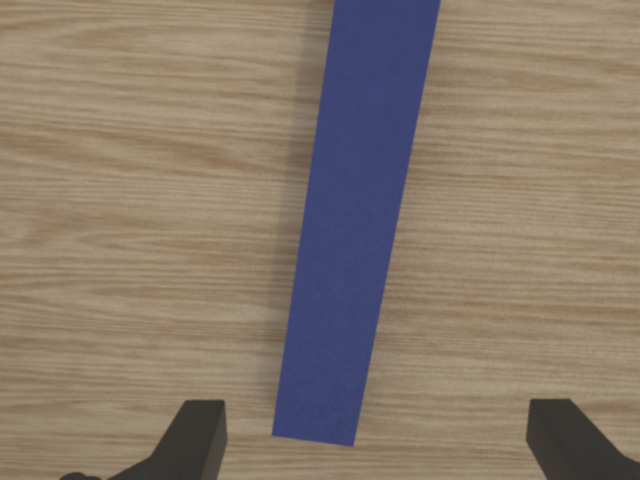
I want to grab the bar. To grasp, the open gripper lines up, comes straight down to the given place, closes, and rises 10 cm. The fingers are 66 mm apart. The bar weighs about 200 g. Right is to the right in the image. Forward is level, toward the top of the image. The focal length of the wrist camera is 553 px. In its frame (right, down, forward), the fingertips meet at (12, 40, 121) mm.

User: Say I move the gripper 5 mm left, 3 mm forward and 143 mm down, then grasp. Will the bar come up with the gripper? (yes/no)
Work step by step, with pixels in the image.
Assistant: Open fingertips: (269, 235) and (410, 234)
Their height above the table: 28 mm
Way in: clear.
Between the pads: nothing. They close 6 mm short of it.
Answer: no
